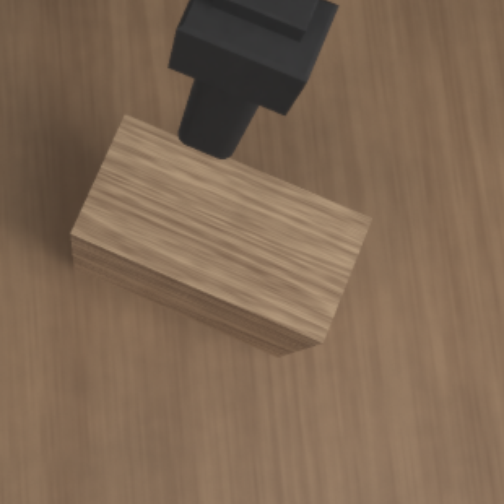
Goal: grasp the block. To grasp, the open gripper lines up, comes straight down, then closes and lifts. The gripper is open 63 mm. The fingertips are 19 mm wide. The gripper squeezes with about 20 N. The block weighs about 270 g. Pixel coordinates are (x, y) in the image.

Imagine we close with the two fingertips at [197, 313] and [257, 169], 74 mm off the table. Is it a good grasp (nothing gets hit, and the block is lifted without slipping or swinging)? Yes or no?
Yes
